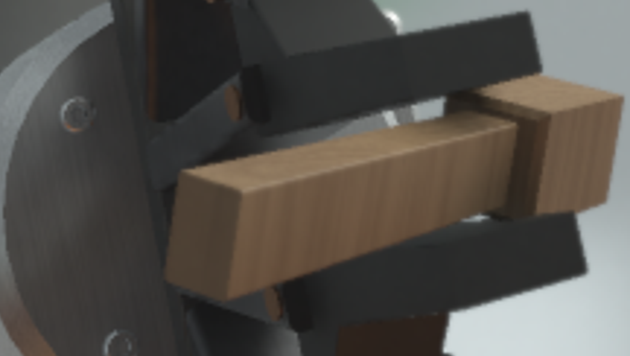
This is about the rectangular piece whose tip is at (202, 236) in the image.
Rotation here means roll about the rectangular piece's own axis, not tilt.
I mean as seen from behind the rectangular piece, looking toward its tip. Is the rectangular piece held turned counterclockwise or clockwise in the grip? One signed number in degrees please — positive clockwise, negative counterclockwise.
-24
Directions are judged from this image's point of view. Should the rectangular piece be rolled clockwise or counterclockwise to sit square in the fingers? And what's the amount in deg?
24° counterclockwise
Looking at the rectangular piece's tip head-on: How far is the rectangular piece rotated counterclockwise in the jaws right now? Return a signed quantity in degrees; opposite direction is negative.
-24
